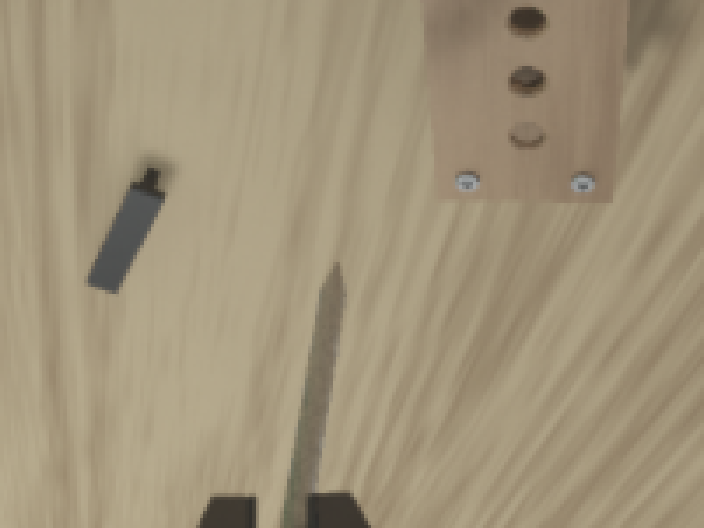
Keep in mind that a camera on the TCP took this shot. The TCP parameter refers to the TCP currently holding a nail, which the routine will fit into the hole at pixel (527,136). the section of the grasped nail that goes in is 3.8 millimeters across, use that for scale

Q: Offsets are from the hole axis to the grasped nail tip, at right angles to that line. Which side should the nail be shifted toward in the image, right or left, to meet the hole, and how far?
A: Right, 28.2 mm
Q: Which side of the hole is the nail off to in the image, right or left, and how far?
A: Left, 28.2 mm
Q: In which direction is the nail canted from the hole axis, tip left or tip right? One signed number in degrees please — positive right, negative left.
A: 1
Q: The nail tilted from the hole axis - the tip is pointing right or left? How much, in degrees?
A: 1 degree right
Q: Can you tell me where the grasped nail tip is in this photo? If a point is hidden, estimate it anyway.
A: (337, 262)
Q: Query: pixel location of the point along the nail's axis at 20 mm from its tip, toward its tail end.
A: (320, 372)
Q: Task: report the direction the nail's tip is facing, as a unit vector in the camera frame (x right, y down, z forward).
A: [0.18, -0.79, 0.59]
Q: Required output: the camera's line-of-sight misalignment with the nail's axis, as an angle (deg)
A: 49
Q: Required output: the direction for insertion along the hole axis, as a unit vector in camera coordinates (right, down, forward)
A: [0.17, -0.81, 0.57]
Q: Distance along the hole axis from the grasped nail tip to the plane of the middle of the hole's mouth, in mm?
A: 30.0 mm
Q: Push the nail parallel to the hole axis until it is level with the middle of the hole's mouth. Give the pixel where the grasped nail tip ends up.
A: (355, 121)
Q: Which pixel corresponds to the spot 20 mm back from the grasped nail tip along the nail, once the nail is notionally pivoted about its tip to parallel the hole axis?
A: (322, 375)
